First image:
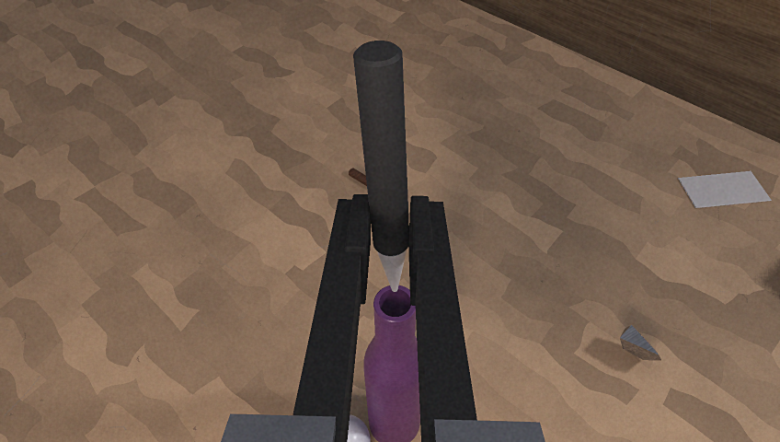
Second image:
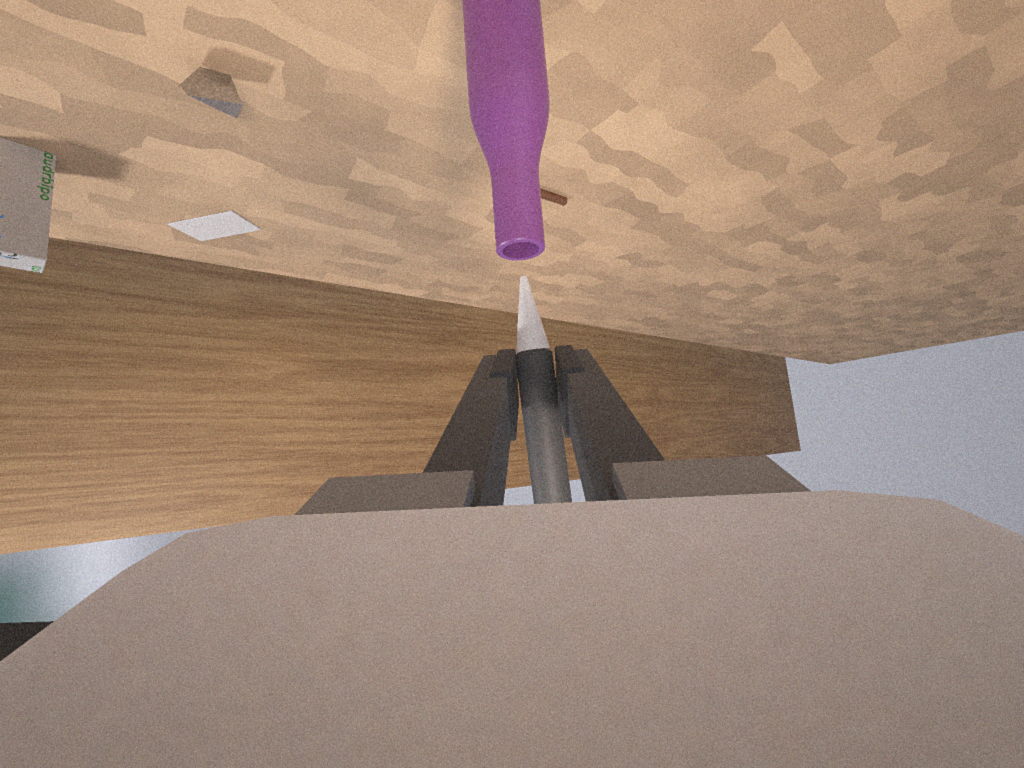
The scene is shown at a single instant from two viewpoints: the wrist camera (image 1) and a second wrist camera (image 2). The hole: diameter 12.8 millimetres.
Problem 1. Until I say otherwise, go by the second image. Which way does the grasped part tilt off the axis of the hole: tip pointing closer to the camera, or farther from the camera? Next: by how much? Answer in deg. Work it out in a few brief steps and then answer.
If it were straight, the grasped part would be seen about 68° from end-on
It's seen about 74° from end-on
Its rear end leans 74 - 68 = 6° farther from the camera, so its tip points closer to the camera
=> 6 degrees closer
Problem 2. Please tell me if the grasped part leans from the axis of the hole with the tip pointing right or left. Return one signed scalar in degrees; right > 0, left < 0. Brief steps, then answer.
Tip at (523, 277)
50 mm back along its center line: (542, 421)
If it were straight, that would be at (534, 421)
The difference has a component of 7.5 px right
At about 3.0 px/mm, that's 7.5 / 3.0 = 2.5 mm
Its rear end leans asin(2.5 / 50) = 3° that way, so its tip points left
=> -3
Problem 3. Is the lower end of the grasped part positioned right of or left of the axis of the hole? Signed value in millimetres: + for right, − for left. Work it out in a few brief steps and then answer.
Tip at (523, 277), hole at (520, 250)
Gap along the axis ≈ 9.7 mm
Pushed straight in, it lands at (521, 250)
Its miss has a component of 0.6 px right
Scale that way ≈ 2.87 px/mm
Offset = 0.6 / 2.87 = 0.2 mm
=> +0.2
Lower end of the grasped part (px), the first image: (394, 289)
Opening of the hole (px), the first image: (395, 302)
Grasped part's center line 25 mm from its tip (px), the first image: (391, 245)
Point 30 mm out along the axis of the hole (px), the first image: (395, 259)
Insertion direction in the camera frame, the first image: [0.00, 0.62, 0.78]
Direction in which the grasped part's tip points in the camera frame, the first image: [0.05, 0.70, 0.71]
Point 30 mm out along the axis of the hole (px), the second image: (527, 333)
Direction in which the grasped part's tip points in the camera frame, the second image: [-0.13, -0.99, 0.05]
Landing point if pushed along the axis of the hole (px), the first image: (394, 302)
